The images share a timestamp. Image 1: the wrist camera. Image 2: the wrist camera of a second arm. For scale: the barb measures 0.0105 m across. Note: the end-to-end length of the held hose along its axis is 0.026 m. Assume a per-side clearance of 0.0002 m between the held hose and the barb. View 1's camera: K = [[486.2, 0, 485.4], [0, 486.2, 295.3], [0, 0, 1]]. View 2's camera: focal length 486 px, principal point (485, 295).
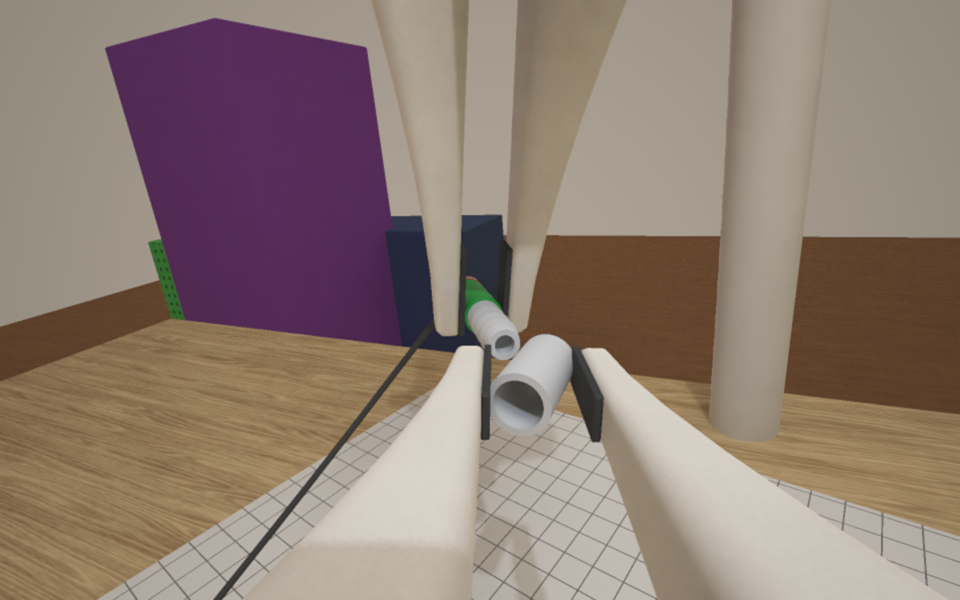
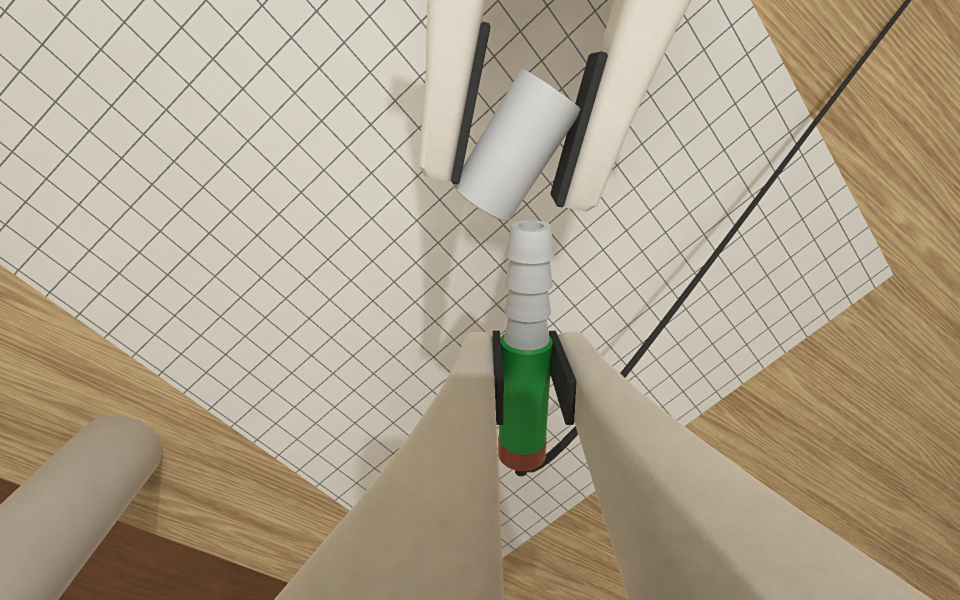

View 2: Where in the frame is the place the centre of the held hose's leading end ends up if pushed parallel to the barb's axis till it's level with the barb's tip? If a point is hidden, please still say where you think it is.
(481, 220)
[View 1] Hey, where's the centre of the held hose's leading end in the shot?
(548, 360)
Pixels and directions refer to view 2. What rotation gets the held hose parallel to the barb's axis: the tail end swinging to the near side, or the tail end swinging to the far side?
Near side
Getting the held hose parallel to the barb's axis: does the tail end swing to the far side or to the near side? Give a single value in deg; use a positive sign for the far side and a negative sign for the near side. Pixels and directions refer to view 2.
-4
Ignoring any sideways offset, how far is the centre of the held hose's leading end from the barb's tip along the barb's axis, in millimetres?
4.0 mm
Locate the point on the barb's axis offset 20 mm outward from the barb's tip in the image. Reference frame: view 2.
(535, 124)
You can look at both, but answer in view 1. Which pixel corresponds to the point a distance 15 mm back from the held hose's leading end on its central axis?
(532, 384)
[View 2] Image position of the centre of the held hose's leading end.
(481, 202)
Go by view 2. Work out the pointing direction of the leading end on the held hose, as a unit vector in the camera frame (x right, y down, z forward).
[-0.53, 0.78, 0.34]
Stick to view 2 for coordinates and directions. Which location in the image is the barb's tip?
(531, 225)
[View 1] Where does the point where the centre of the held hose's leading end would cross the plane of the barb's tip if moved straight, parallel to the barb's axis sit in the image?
(543, 355)
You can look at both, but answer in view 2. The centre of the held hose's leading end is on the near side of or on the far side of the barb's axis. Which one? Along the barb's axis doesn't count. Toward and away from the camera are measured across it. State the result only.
Far side
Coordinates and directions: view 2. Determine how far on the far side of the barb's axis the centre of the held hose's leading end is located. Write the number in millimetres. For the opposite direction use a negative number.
2.9
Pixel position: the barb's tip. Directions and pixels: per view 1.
(504, 344)
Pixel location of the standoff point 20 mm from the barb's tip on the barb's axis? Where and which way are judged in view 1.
(526, 374)
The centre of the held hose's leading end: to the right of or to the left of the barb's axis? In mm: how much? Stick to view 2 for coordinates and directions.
Left, 10.5 mm
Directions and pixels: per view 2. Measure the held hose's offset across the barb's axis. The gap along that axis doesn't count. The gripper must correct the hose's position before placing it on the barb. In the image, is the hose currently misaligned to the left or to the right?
To the left
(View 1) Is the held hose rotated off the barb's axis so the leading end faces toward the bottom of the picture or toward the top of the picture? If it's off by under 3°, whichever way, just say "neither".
neither
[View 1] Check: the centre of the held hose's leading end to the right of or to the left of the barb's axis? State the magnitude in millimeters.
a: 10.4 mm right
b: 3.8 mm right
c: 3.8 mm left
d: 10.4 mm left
a
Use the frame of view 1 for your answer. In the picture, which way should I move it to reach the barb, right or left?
left
